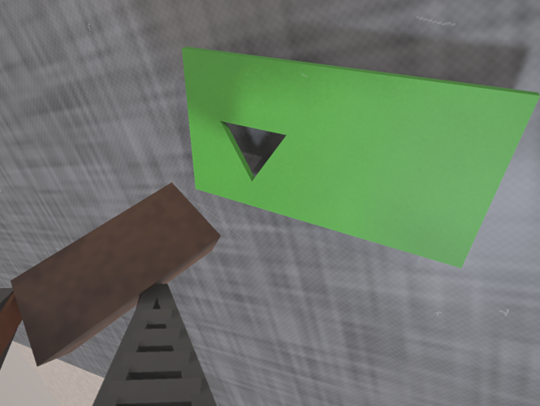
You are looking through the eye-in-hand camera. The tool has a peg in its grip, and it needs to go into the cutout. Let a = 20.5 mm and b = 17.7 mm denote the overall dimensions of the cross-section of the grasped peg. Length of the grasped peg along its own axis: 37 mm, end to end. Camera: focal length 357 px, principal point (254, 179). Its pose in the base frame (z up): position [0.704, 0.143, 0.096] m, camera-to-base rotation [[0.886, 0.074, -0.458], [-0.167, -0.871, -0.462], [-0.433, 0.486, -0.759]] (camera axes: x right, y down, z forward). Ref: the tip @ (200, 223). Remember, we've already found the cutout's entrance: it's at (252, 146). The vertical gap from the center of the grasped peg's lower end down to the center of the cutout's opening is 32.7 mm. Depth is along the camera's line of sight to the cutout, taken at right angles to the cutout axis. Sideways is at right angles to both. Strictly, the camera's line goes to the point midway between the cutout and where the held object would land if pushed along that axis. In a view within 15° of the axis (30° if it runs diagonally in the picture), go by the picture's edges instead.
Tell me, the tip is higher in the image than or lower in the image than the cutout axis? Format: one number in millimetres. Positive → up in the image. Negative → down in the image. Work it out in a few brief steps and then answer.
Tip at (200, 223), cutout at (252, 146)
Gap along the axis ≈ 32.7 mm
Pushed straight in, it lands at (261, 159)
Its miss has a component of 15.5 px down in the image
Scale that way ≈ 3.38 px/mm
Offset = 15.5 / 3.38 = 4.6 mm
Final answer: -4.6

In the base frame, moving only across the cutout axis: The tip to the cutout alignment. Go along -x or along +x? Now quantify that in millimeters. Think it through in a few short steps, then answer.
Move down in the image ≈ -4.6 mm, along [0.65, -0.76, 0.00]
Move farther from the camera ≈ -1.0 mm, along [-0.76, -0.65, 0.00]
x: -4.6 × 0.65 + -1.0 × -0.76 = -2.2 mm
Final answer: -x, 2.2 mm

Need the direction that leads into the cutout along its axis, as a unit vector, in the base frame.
[0.00, 0.00, -1.00]

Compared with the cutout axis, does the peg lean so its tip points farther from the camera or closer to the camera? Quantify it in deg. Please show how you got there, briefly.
If it were straight, the peg would be seen about 51° from end-on
It's seen about 80° from end-on
Its rear end leans 80 - 51 = 29° farther from the camera, so its tip points closer to the camera
Final answer: Closer, 29°

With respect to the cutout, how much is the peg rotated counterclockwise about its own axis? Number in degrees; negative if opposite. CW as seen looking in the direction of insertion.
-3

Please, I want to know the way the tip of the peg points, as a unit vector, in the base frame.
[0.49, 0.16, -0.86]
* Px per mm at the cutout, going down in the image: 3.4
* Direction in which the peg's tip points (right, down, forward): [0.78, -0.52, 0.36]
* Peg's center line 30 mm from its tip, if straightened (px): (101, 328)
